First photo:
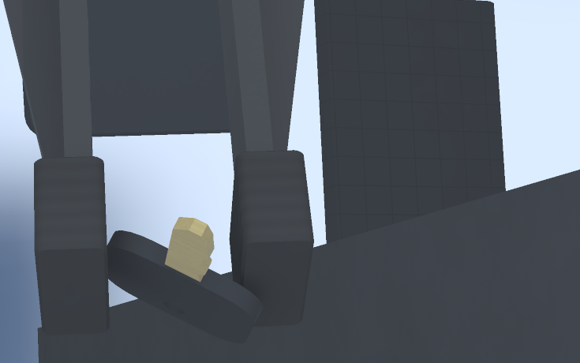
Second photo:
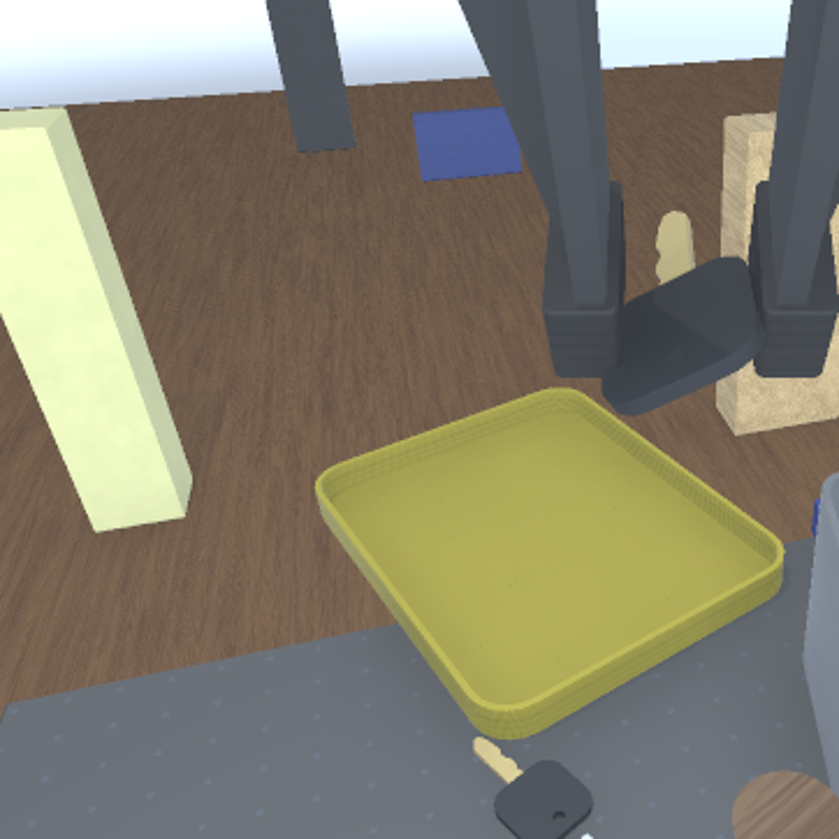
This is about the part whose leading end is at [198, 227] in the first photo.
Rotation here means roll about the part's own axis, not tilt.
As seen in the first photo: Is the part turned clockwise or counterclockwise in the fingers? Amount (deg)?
29 degrees clockwise

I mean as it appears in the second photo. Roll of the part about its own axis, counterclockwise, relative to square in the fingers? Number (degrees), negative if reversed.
29

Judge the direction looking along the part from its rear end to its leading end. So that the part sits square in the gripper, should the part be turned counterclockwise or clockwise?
Clockwise

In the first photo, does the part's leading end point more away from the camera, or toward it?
Toward

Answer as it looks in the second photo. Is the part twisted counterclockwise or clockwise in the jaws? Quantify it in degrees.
29 degrees counterclockwise

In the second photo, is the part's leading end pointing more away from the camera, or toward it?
Away
